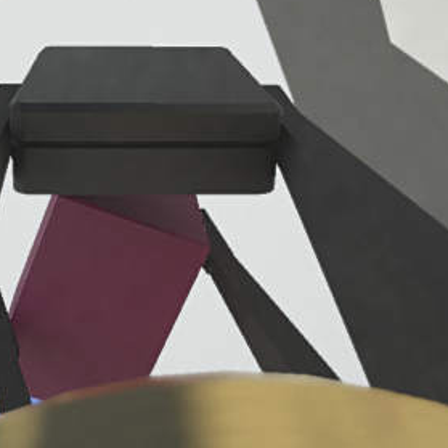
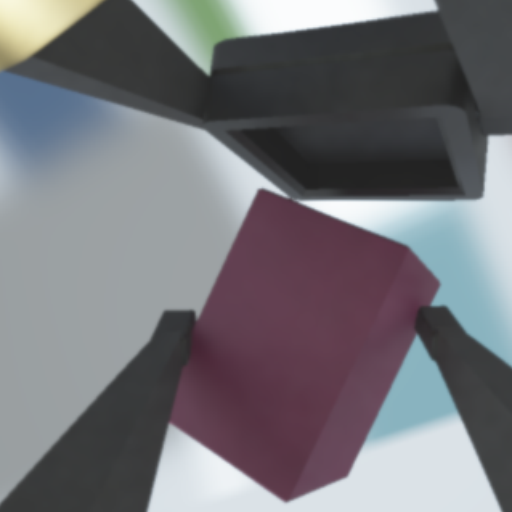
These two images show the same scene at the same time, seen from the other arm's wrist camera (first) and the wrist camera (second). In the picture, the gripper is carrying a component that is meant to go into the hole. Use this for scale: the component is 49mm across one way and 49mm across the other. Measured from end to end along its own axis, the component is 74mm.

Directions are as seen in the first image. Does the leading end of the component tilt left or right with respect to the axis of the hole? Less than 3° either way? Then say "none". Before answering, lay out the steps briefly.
Leading end at (135, 184)
50 mm back along its center line: (85, 301)
If it were straight, that would be at (133, 308)
The difference has a component of 47.3 px left
At about 2.74 px/mm, that's 47.3 / 2.74 = 17.3 mm
Its back end leans asin(17.3 / 50) = 20° that way, so its leading end points right
Final answer: Right

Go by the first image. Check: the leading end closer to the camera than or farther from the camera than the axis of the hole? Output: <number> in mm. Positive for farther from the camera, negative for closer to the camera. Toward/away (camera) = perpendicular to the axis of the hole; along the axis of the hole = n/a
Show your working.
The first image: leading end at (135, 184), hole at (138, 142)
The second image: leading end at (357, 237), hole at (356, 165)
Let g be the gap along the axis, d the offset away from the first image's camera, and s the offset to the right in the first image
s ≈ -1.0 mm
In the first image it looks 14.0 mm out along the axis: 0.92 g - 0.38 d = 14.0
In the second image it looks 21.3 mm out along the axis: 0.94 g + 0.32 d - 0.13 s = 21.3
Solving: g = 19.2 mm, d = 9.7 mm
Final answer: 9.7

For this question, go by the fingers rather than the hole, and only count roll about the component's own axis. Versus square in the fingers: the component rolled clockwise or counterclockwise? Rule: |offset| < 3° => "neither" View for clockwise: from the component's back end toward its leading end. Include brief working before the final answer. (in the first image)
Across its leading end, its midline runs from (70, 161) to (198, 206)
Square in the fingers, that would run from (75, 178) to (187, 188)
So it's rolled about 29° counterclockwise
Final answer: Counterclockwise
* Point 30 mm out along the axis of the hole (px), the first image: (137, 227)
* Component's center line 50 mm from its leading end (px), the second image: (288, 381)
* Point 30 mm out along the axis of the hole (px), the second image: (345, 265)
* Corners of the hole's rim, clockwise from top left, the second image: (233, 133), (433, 121), (458, 193), (305, 195)
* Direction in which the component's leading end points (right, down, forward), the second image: [0.43, -0.90, -0.05]
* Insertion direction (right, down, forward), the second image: [0.11, -0.99, 0.09]
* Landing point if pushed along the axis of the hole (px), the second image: (363, 177)
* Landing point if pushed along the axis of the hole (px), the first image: (136, 131)
